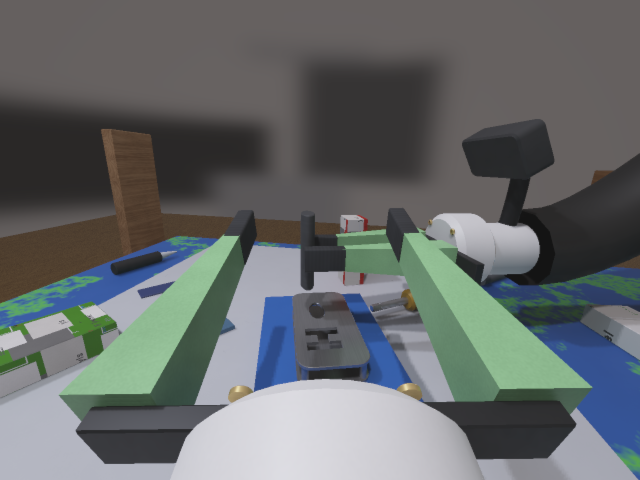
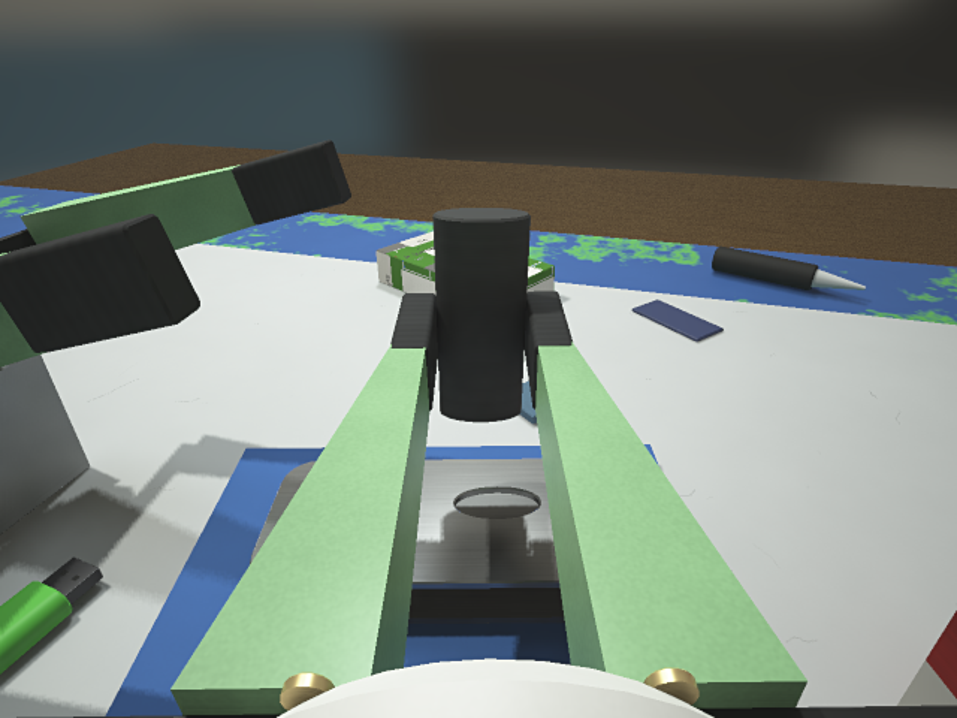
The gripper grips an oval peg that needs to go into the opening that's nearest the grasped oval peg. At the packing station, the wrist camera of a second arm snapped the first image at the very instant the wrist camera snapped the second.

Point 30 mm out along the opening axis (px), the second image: (498, 425)
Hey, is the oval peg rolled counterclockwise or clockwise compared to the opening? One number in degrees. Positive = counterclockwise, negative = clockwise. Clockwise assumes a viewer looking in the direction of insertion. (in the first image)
0
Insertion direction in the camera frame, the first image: [-0.02, 0.96, 0.27]
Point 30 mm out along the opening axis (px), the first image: (317, 279)
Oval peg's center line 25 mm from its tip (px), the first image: (307, 256)
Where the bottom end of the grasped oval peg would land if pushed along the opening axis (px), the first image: (306, 313)
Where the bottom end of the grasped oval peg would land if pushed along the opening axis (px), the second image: (481, 481)
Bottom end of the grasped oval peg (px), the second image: (480, 412)
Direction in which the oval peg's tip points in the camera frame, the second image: [0.00, 0.86, 0.51]
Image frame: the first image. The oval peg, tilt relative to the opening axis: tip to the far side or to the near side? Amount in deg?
Near side, 1°
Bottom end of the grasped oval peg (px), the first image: (307, 284)
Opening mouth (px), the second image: (497, 502)
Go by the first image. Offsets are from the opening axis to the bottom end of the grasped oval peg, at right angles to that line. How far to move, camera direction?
6.0 mm away from the camera.
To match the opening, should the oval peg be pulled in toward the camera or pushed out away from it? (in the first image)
Pushed out
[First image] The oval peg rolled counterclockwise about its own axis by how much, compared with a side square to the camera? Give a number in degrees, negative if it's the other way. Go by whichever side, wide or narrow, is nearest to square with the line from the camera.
5
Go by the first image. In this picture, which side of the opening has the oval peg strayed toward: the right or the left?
It has strayed toward the left.
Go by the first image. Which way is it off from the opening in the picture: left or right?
Left
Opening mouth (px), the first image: (316, 310)
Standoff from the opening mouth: 27.7 mm
